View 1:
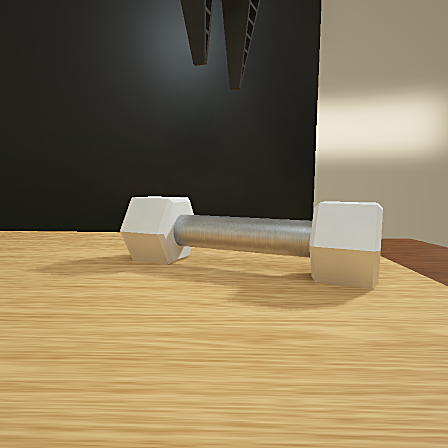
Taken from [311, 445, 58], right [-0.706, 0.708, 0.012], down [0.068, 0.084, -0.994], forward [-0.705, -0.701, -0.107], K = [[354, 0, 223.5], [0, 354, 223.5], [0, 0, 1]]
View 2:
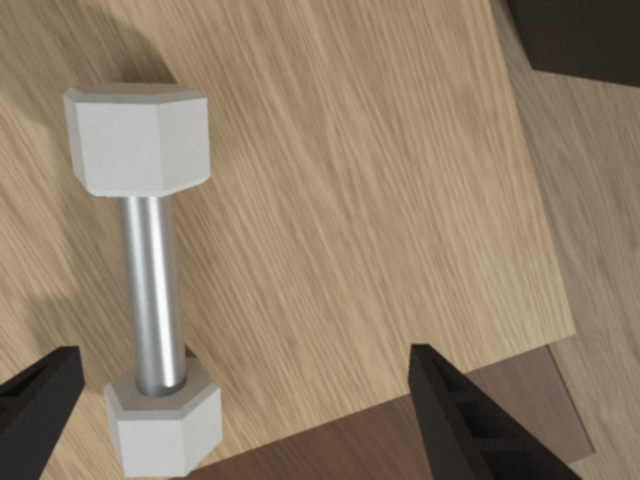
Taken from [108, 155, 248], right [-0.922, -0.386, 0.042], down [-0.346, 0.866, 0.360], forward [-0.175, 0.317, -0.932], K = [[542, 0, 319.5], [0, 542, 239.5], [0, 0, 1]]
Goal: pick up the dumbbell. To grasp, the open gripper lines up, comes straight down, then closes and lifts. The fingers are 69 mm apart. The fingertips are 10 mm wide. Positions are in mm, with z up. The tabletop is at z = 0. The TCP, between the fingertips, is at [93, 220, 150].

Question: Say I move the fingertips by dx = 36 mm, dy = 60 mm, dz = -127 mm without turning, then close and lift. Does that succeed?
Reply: Yes.
